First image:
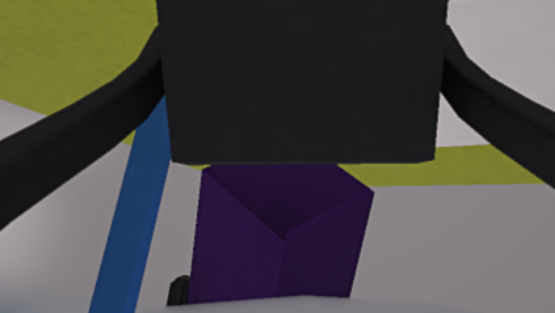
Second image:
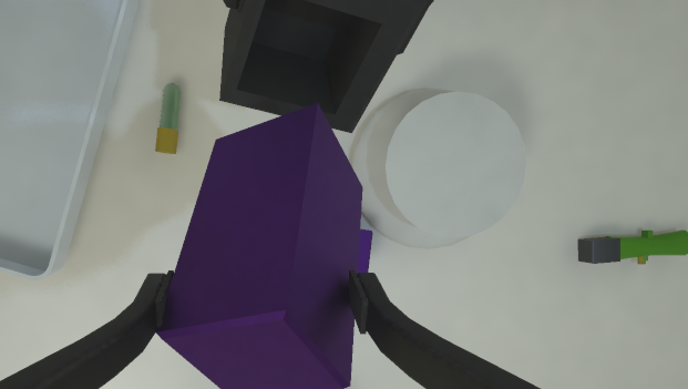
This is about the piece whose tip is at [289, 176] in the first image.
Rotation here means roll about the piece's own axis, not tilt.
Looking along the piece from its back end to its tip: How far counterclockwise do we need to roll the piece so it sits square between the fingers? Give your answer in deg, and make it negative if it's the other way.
-29.0
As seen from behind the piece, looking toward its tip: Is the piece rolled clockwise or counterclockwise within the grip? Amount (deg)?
Counterclockwise, 29.0°
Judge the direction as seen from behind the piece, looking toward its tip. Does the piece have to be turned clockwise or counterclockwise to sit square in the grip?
Clockwise
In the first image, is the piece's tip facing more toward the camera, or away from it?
Toward
